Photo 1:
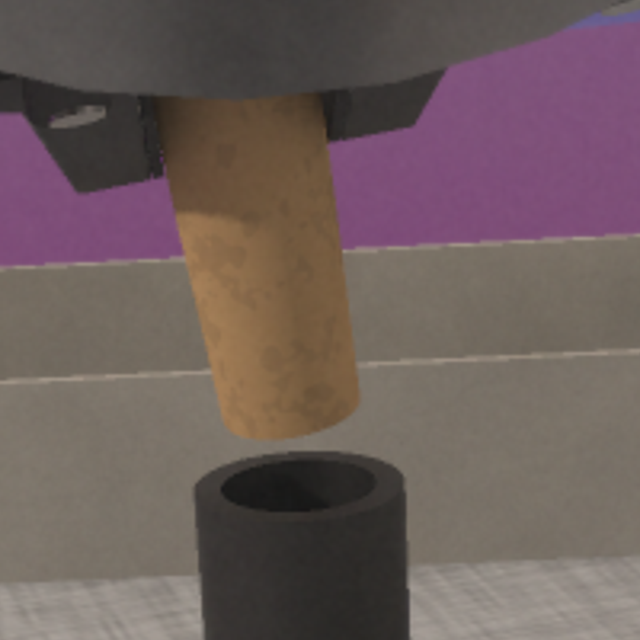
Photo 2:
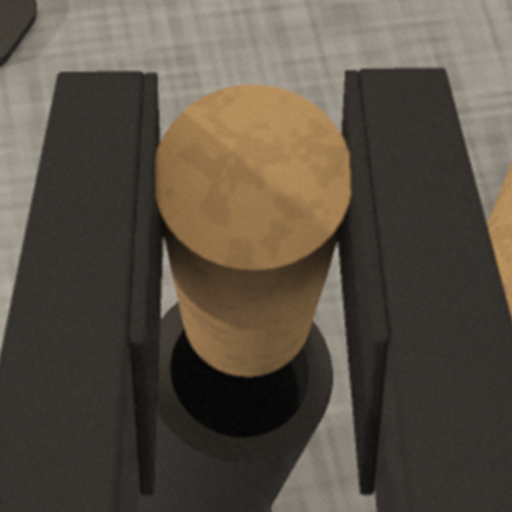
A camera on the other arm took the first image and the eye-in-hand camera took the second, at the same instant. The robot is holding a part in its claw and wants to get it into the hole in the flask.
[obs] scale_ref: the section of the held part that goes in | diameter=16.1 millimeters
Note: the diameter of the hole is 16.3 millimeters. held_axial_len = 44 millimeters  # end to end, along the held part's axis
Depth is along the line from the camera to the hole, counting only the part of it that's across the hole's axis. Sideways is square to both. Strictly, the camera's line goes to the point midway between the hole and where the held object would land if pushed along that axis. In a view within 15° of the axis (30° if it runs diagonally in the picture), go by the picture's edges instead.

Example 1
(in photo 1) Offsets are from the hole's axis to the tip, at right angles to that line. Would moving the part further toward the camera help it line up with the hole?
Yes
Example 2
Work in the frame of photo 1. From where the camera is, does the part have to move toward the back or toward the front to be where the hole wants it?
front
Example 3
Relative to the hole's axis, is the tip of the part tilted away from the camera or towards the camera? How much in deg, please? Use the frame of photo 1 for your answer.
Away, 7.0 degrees
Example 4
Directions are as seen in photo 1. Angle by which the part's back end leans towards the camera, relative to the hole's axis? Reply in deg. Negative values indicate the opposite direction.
7.0
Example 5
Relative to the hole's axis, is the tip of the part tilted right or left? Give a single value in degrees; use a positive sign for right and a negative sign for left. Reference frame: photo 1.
6.6
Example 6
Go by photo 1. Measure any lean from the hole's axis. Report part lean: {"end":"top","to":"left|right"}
{"end":"top","to":"left"}
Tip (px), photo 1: (291, 408)
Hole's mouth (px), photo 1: (299, 485)
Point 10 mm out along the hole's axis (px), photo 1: (294, 392)
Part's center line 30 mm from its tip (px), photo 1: (242, 133)
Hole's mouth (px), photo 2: (239, 370)
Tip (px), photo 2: (247, 313)
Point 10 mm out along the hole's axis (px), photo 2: (251, 339)
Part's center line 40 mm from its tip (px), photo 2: (252, 192)
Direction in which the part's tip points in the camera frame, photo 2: [0.04, 0.34, 0.94]
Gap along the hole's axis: 7.0 mm
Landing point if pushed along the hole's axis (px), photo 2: (239, 335)
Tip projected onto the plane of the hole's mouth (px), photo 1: (294, 471)
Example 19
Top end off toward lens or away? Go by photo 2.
toward
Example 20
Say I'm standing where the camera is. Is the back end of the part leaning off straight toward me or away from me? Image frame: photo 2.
Toward
